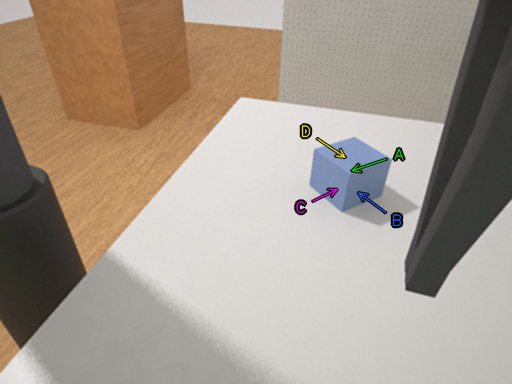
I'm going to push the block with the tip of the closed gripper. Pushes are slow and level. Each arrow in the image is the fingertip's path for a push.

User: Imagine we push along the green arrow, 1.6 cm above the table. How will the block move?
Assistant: It slides, and turns counterclockwise by about 5° (seen from above).
